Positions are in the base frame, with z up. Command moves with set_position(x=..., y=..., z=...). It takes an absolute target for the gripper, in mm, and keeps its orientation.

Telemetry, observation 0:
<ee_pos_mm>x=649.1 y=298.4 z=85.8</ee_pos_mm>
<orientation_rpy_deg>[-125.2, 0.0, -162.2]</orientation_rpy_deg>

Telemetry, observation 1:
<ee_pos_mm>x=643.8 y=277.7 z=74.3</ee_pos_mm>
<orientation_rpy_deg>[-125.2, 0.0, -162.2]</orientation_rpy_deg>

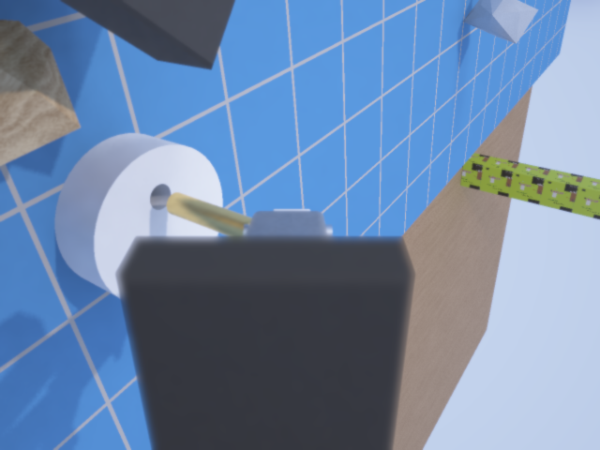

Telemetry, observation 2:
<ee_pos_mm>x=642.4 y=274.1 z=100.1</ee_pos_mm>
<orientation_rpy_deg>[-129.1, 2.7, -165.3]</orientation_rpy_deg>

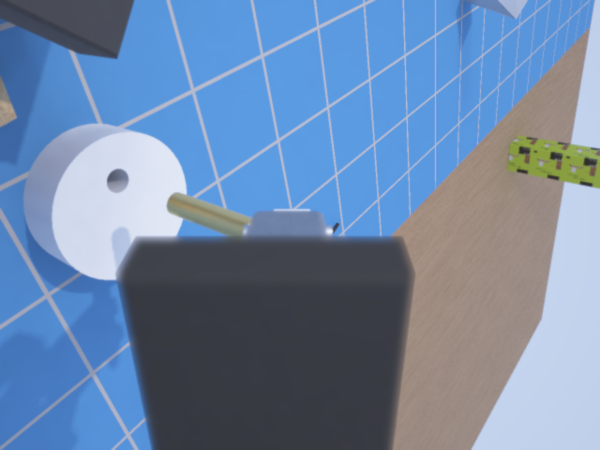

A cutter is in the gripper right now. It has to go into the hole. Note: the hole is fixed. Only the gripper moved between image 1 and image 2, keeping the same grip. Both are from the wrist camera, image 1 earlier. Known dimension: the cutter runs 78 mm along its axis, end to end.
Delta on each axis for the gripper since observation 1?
x=-1.4 y=-3.6 z=25.8
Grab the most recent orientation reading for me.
[-129.1, 2.7, -165.3]
